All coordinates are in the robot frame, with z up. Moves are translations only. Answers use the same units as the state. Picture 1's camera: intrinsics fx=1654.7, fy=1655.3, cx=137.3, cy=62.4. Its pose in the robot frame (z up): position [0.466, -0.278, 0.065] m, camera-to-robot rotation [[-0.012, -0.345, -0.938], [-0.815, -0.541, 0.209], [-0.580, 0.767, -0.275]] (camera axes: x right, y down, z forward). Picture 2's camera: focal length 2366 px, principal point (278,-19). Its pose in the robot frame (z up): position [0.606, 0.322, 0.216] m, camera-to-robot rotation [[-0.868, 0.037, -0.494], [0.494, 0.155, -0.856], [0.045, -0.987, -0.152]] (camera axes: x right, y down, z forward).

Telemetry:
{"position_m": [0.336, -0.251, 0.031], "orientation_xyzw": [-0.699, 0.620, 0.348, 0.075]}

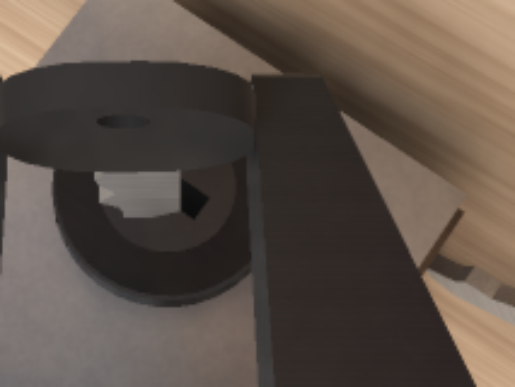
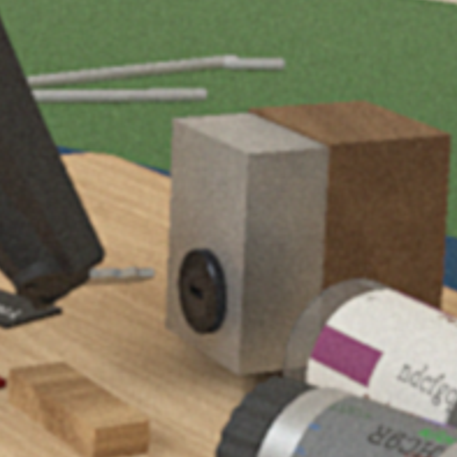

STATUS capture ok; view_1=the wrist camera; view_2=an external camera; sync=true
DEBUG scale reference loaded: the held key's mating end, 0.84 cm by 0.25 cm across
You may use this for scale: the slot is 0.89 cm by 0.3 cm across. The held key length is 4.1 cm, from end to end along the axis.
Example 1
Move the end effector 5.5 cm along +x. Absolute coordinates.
[0.391, -0.251, 0.031]
